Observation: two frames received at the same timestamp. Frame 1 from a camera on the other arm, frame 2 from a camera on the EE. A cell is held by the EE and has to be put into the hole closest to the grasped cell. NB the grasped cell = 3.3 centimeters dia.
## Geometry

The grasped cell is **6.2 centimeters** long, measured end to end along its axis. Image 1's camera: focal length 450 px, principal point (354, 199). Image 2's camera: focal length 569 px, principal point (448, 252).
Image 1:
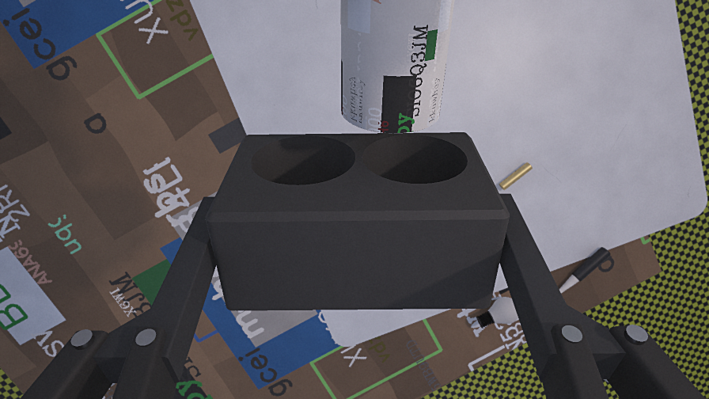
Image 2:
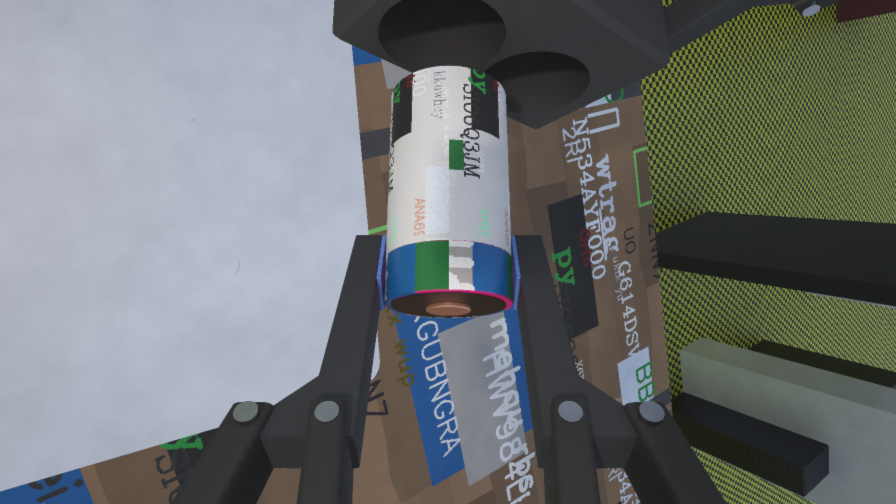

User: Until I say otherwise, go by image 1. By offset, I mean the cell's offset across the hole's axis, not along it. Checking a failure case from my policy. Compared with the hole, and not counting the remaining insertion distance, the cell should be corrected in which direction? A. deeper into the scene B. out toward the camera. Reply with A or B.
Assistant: B
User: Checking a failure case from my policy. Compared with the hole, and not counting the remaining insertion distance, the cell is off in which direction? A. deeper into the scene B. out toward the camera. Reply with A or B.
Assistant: A
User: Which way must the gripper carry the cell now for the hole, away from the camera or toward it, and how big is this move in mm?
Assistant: Toward the camera, 5.8 mm.
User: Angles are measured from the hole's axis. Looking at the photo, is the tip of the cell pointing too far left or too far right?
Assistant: It's pointing too far left.
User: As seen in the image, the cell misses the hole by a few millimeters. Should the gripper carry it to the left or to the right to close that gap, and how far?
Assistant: To the right, 8.9 mm
